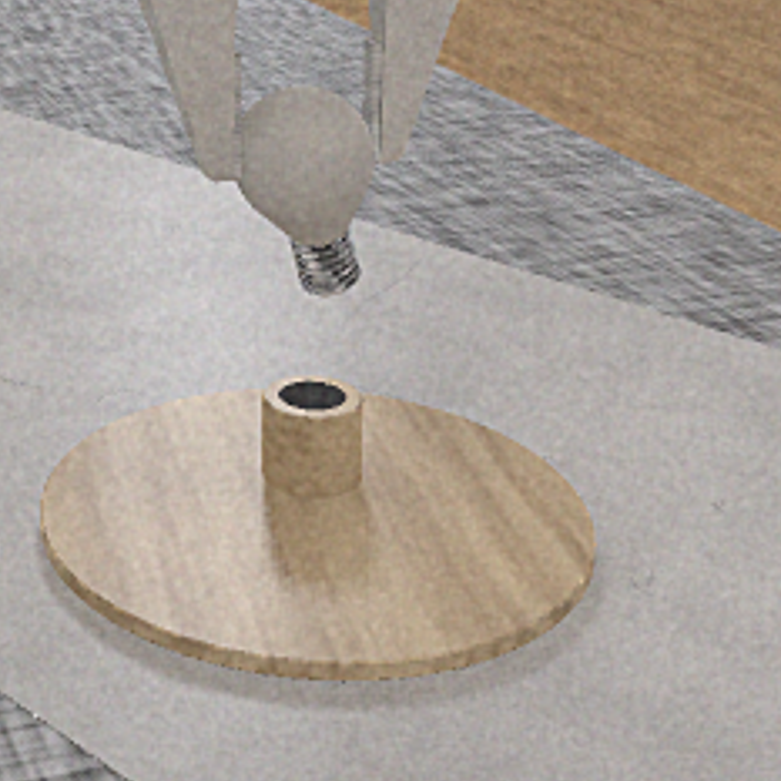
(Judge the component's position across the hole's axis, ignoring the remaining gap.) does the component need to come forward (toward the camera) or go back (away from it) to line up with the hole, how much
forward, 2.6 mm
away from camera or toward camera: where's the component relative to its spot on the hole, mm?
away from camera, 2.6 mm
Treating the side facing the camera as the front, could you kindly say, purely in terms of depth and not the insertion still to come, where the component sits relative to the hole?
Behind it
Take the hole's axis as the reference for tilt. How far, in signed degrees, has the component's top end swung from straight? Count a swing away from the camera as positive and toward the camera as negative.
-15°
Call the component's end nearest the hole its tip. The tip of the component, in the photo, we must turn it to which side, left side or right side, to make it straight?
left
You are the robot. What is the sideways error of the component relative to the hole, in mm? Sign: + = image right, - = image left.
+3.3 mm
